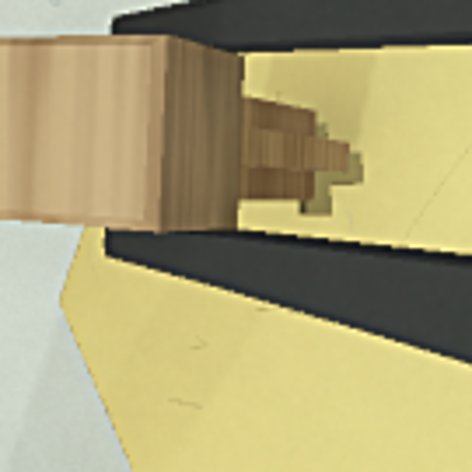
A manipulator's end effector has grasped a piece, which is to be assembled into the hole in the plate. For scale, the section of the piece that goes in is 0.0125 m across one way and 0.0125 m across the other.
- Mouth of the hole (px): (313, 169)
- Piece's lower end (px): (299, 155)
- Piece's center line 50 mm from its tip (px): (179, 142)
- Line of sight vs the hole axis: 15°
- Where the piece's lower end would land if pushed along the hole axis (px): (303, 155)
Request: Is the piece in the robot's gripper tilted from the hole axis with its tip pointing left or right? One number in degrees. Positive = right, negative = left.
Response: -1
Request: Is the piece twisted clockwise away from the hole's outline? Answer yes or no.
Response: Yes
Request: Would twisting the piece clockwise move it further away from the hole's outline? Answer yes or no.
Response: Yes
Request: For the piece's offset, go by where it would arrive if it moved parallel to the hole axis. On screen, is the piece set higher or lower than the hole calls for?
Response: higher
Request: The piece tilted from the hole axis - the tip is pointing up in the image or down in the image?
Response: Down
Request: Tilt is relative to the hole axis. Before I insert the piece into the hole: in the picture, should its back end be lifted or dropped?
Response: Dropped
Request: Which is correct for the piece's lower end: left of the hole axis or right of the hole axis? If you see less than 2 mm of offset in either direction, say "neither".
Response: neither
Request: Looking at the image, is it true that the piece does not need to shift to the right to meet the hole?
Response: No
